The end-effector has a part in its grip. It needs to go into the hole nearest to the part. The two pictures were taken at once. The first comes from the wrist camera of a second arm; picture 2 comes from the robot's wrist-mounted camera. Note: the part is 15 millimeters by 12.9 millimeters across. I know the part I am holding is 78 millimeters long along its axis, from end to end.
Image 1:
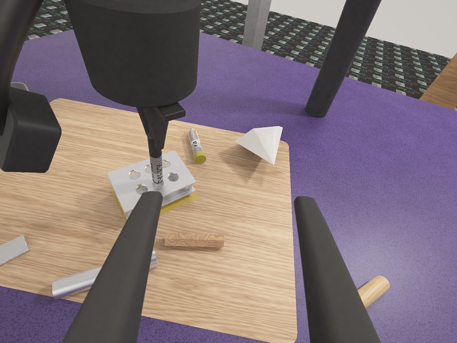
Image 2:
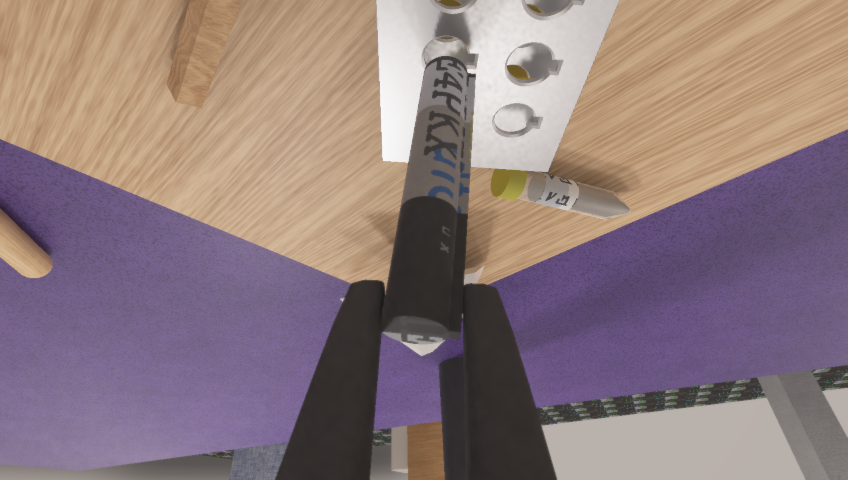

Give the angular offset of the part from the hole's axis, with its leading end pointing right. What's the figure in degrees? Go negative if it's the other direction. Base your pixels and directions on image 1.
-1.1
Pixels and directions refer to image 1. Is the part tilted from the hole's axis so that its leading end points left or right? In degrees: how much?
left, 1.1 deg
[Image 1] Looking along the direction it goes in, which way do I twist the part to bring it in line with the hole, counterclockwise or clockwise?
Twist it 2.0° clockwise.
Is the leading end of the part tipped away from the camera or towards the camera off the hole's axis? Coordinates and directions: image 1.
away
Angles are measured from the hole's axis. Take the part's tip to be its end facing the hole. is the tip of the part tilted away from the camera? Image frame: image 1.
yes
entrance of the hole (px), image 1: (158, 183)
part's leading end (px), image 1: (157, 179)
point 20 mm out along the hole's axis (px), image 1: (157, 173)
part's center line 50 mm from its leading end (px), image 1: (155, 153)
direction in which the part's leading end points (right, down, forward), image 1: [-0.20, 0.58, 0.79]
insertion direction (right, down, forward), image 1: [-0.17, 0.62, 0.77]
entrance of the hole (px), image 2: (446, 59)
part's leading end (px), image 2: (445, 76)
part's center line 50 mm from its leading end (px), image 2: (429, 212)
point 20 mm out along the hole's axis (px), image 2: (444, 102)
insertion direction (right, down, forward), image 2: [0.05, -0.82, 0.56]
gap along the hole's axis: 8.3 mm
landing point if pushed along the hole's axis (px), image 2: (446, 59)
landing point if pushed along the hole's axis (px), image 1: (158, 183)
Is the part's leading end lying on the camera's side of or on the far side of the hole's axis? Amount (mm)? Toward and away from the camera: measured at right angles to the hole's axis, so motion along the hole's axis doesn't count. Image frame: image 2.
far side, 0.2 mm
